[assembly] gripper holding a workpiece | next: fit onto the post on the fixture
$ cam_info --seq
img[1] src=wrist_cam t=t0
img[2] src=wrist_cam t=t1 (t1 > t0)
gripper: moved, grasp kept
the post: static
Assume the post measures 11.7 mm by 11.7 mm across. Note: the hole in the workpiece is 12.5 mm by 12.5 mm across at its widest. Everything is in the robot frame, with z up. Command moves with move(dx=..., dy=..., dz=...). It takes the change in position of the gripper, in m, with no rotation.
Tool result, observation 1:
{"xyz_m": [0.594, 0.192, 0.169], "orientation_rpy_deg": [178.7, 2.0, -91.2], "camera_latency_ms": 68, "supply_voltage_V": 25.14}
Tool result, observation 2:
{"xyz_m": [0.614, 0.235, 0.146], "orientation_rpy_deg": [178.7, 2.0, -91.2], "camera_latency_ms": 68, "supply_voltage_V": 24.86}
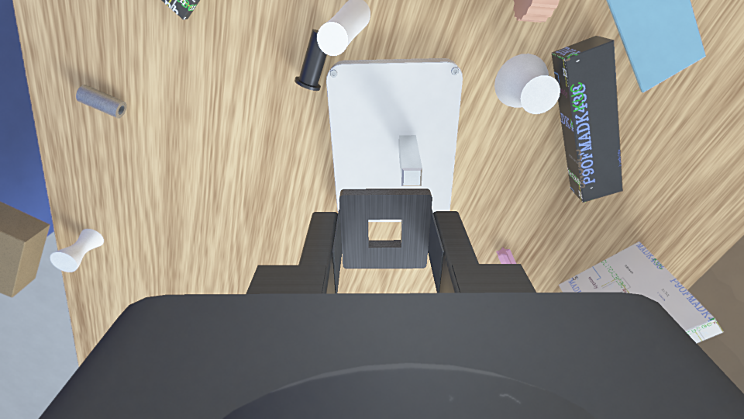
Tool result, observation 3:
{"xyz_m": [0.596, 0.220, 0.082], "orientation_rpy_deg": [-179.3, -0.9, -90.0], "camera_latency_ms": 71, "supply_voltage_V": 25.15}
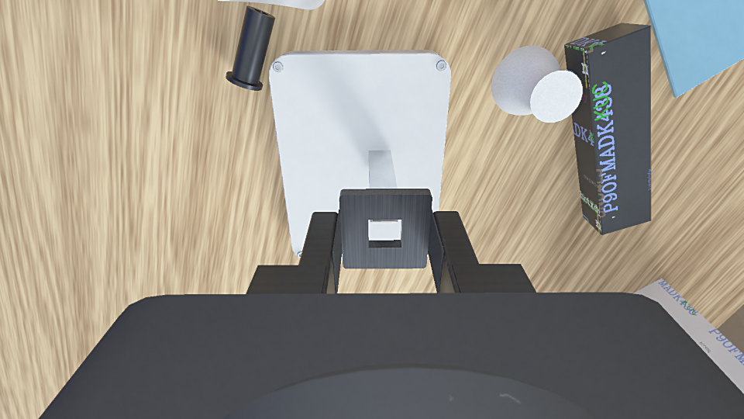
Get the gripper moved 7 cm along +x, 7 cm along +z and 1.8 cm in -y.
move(dx=0.070, dy=-0.018, dz=0.070)
